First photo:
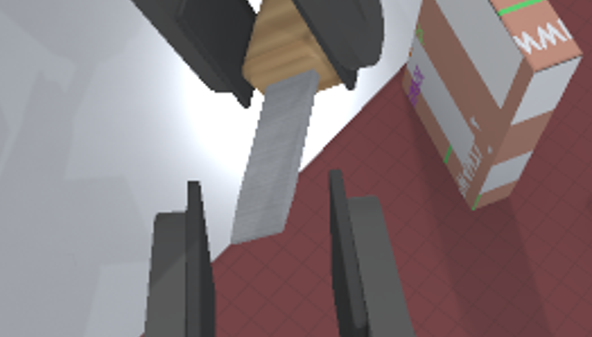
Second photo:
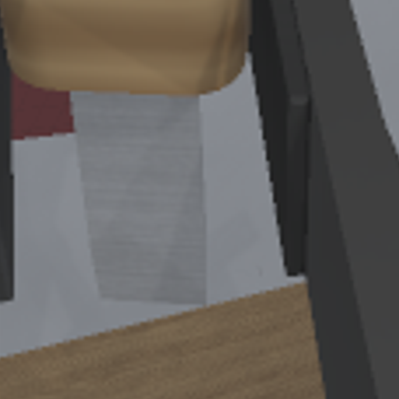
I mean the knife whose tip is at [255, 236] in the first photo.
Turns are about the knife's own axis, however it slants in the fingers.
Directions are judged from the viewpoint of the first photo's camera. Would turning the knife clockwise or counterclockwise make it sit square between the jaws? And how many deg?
11 degrees clockwise
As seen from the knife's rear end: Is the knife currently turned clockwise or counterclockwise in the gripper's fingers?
clockwise
